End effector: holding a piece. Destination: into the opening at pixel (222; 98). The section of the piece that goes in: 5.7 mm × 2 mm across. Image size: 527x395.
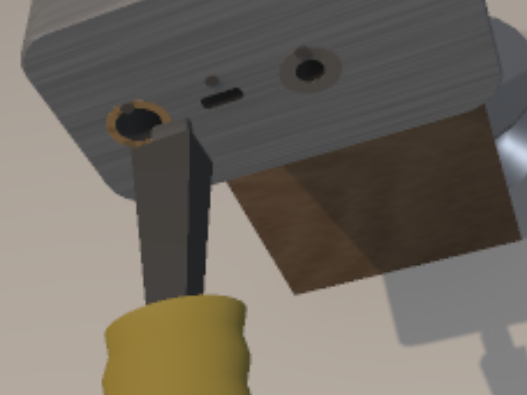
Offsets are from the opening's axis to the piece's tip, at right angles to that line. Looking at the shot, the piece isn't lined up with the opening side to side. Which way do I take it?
Right

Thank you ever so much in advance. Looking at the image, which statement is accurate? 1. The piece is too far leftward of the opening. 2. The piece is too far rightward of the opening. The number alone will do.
1
